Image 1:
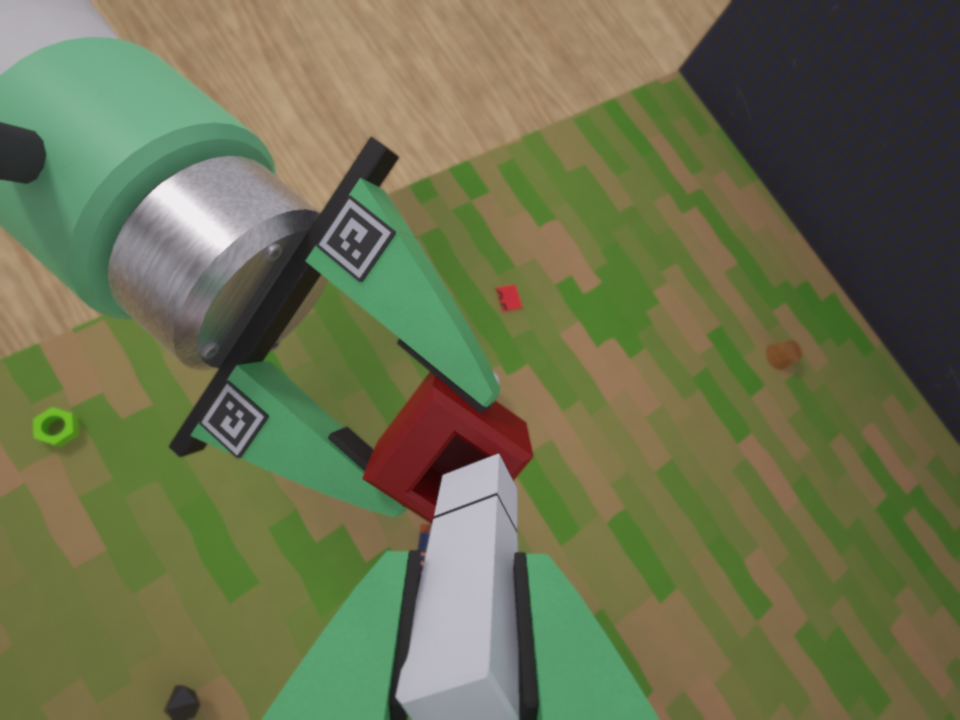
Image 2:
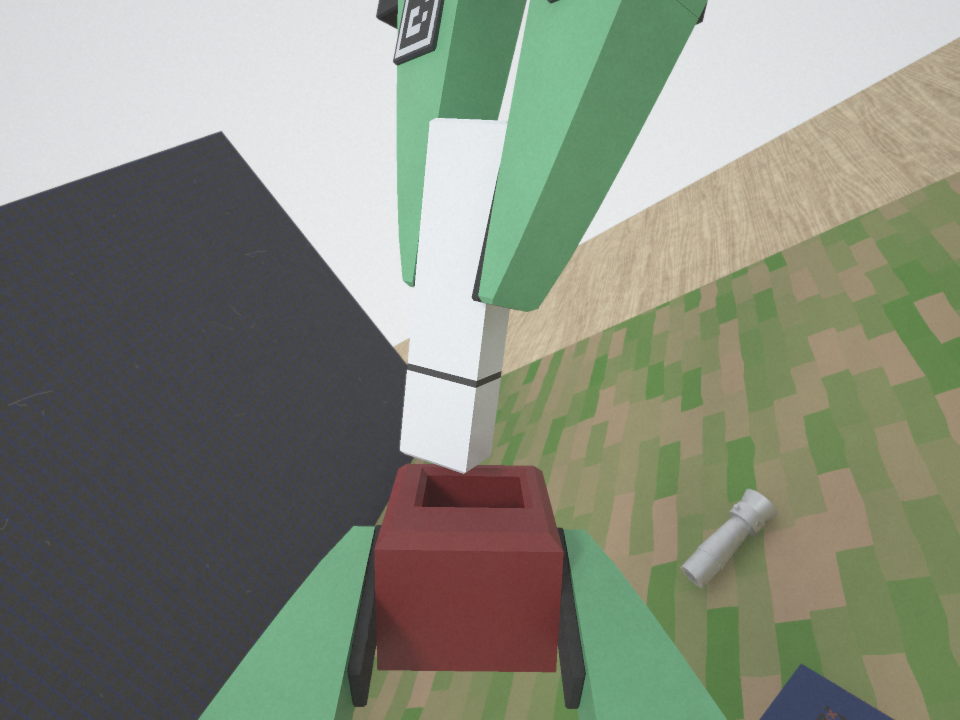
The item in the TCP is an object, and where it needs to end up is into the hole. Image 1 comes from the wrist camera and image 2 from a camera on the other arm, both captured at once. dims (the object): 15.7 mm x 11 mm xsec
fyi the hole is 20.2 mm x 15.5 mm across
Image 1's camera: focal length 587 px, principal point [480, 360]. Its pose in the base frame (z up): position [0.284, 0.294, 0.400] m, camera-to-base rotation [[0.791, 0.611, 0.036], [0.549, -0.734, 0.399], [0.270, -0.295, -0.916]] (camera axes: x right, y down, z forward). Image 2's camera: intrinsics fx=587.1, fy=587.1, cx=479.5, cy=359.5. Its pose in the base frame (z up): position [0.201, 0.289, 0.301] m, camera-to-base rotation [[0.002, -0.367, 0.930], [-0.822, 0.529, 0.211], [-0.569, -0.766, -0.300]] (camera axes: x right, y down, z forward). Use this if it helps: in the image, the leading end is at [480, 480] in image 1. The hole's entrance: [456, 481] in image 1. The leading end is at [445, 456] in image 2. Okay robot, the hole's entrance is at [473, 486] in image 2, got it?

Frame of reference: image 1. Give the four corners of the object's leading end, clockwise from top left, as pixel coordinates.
[447, 475], [497, 455], [512, 485], [463, 504]
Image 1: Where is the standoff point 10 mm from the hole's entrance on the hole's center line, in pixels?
[455, 499]
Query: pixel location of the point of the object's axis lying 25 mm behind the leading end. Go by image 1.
[473, 542]
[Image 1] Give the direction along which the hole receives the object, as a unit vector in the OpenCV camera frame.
[0.00, -0.27, 0.96]
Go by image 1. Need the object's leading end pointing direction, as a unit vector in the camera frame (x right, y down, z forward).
[0.05, -0.34, 0.94]
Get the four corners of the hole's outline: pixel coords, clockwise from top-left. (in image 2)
[427, 469], [519, 471], [525, 504], [421, 503]
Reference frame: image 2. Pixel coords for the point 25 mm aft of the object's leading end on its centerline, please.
[458, 340]
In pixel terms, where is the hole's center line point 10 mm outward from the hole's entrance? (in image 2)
[474, 440]
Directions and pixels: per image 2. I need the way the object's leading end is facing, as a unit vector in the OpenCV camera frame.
[-0.12, 0.96, 0.24]
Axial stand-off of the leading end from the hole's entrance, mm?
5.1 mm
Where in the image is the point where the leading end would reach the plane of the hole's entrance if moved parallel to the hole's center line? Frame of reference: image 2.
[445, 478]
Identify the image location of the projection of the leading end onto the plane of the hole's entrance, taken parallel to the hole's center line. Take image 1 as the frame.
[479, 471]
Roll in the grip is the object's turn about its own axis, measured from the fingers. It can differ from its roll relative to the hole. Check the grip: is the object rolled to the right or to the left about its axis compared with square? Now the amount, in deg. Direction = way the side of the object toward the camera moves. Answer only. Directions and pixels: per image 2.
27° right
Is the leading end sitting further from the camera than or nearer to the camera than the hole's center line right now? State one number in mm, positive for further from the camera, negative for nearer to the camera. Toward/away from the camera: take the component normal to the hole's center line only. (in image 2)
3.4
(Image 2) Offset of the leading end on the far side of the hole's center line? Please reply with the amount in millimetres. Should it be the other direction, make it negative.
3.4
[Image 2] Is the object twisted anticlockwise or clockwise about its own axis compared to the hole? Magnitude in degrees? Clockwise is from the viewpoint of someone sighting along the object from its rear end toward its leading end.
28° clockwise
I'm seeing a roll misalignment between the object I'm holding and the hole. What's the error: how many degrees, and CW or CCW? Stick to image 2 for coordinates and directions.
28° CW
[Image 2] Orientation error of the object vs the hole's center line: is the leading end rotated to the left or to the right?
left
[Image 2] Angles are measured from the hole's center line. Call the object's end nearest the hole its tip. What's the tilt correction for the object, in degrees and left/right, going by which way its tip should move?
6° right
